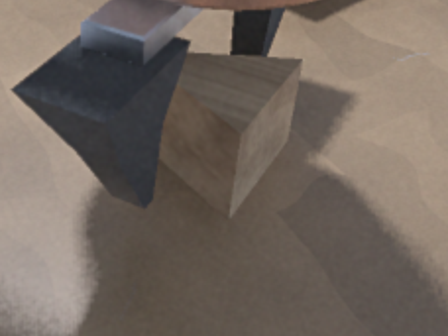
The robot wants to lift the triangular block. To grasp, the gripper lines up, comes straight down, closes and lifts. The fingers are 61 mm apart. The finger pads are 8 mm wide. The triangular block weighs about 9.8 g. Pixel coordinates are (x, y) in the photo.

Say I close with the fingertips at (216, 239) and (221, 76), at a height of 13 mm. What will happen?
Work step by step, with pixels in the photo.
Way in: clear.
The fingers overlap it by 11 mm from their tips.
Width at the pads: 32 mm
Once gripped, the pads press on it head-on.
Weight: about 9.8 g
Center of mass: (218, 121), 5 mm horizontally from the middle of where it's gripped
The pads can hold that.
Answer: It's held firmly, and lifts cleanly.
